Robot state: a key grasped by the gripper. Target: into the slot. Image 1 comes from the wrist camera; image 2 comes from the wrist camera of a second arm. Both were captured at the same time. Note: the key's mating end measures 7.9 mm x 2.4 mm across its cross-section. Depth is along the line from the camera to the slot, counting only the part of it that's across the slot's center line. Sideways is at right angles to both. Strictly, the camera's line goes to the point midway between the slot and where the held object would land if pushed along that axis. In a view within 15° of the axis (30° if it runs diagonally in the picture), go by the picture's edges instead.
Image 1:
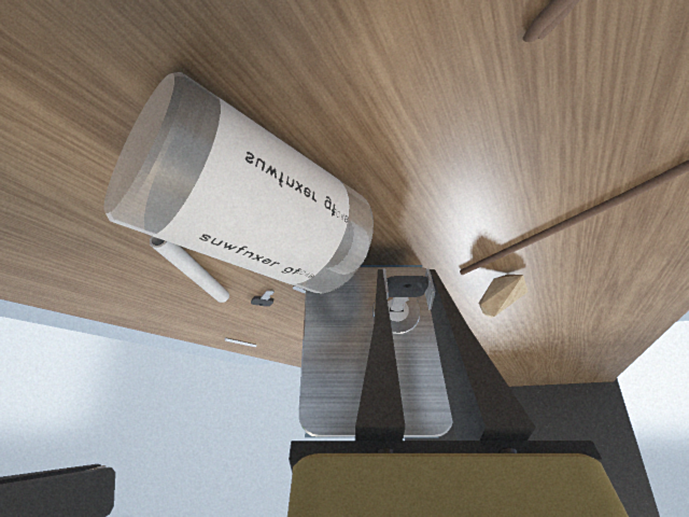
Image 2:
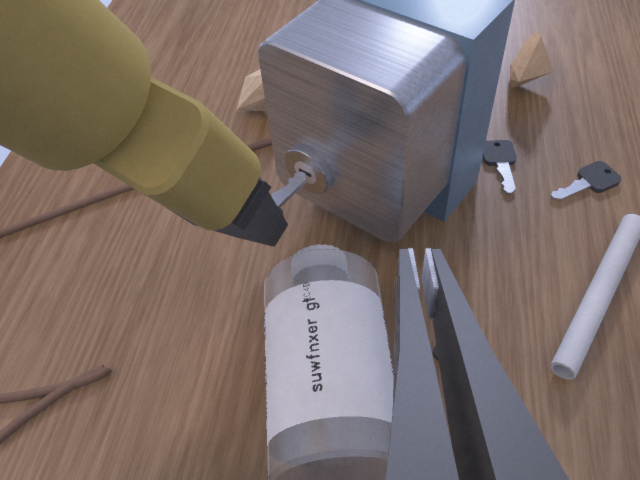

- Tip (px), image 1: (397, 309)
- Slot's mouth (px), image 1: (396, 309)
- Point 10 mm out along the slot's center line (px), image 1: (398, 304)
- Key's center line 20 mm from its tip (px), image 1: (401, 297)
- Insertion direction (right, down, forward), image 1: [0.00, 0.42, 0.91]
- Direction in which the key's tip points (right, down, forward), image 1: [0.00, 0.43, 0.90]
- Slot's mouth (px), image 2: (305, 172)
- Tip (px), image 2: (303, 174)
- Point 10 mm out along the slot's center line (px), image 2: (292, 184)
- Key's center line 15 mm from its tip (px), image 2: (284, 192)
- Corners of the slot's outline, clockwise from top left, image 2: (298, 167), (311, 174), (311, 177), (299, 171)
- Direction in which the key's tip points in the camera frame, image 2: [0.60, -0.64, 0.47]
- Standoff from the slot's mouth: 1.2 mm
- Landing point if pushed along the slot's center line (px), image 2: (305, 172)
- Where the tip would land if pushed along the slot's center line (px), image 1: (396, 309)
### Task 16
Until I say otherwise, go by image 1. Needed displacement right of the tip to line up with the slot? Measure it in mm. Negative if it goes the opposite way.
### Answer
-0.1
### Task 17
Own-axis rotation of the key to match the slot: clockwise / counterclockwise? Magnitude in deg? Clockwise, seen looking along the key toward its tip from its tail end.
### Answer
0.0°
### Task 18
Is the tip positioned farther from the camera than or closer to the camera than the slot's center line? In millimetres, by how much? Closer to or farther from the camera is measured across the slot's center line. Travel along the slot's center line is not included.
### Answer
0.0 mm
